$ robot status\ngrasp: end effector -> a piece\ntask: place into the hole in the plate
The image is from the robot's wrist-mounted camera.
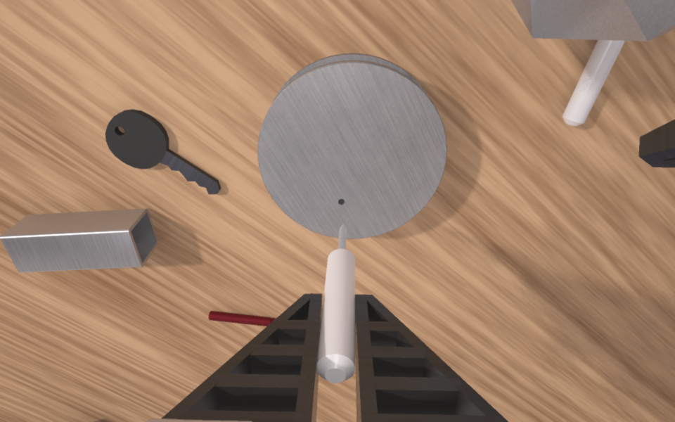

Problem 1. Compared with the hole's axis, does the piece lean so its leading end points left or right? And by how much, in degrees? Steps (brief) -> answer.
Leading end at (343, 224)
50 mm back along its center line: (338, 320)
If it were straight, that would be at (343, 327)
The difference has a component of 4.9 px left
At about 4.02 px/mm, that's 4.9 / 4.02 = 1.2 mm
Its rear end leans asin(1.2 / 50) = 1° that way, so its leading end points right
Answer: right, 1°
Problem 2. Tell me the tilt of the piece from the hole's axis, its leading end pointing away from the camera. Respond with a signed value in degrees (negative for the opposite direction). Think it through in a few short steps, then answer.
Leading end at (343, 224)
50 mm back along its center line: (338, 320)
If it were straight, that would be at (343, 327)
The difference has a component of 7.1 px towards the camera
At about 2.98 px/mm, that's 7.1 / 2.98 = 2.4 mm
Its rear end leans asin(2.4 / 50) = 3° that way, so its leading end points away from the camera
Answer: +3
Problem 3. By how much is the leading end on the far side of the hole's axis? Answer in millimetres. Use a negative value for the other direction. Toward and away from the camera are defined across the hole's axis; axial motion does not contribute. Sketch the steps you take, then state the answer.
Leading end at (343, 224), hole at (341, 201)
Gap along the axis ≈ 24.1 mm
Pushed straight in, it lands at (343, 193)
Its miss has a component of 8.5 px towards the camera
Scale that way ≈ 2.19 px/mm
Offset = 8.5 / 2.19 = 3.9 mm
Answer: -3.9
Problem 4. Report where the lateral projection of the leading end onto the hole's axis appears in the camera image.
(341, 233)
